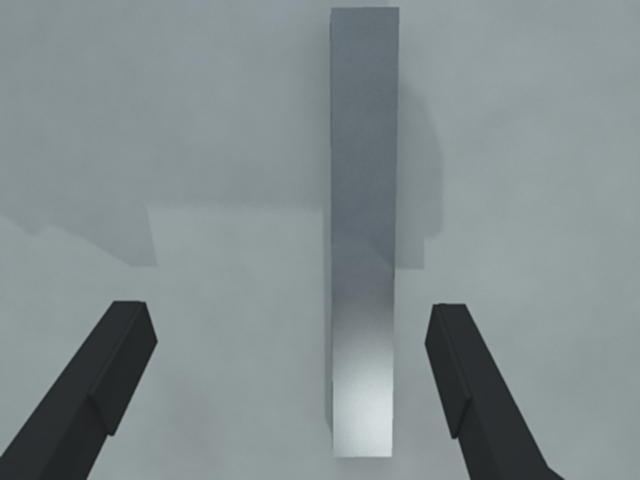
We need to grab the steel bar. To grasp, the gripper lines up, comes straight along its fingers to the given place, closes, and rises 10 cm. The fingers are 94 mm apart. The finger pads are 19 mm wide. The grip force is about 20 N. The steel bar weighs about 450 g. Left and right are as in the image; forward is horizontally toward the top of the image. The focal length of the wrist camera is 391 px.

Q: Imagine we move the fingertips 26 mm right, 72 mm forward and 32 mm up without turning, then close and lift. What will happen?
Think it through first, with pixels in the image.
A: Open fingertips: [186, 73] and [587, 76]
Their height above the table: 64 mm
Way in: clear.
Between the pads: nothing. They close 51 mm short of it.
Answer: The fingers miss it, and close on air.
